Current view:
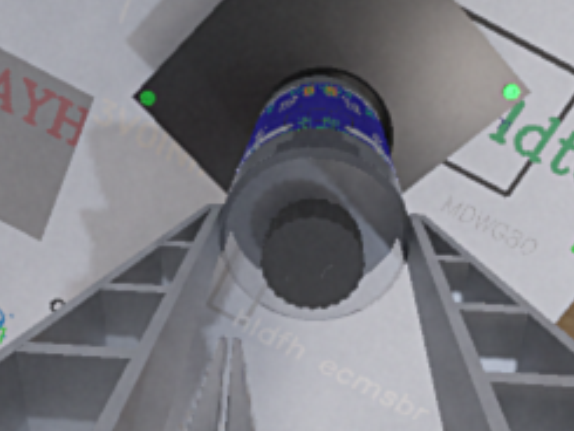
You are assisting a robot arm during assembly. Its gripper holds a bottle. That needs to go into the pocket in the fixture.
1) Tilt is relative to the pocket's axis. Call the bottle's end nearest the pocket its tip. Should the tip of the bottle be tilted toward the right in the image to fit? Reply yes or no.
yes

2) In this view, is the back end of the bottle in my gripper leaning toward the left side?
No

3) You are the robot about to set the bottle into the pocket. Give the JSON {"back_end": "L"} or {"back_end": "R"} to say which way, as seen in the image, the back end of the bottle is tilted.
{"back_end": "R"}

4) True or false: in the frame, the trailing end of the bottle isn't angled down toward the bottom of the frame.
False

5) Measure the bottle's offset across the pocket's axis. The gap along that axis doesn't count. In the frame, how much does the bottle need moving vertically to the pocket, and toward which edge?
2 mm, toward the bottom edge

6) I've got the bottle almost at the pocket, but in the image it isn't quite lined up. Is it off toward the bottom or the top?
top

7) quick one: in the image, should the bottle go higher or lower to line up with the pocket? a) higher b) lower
b
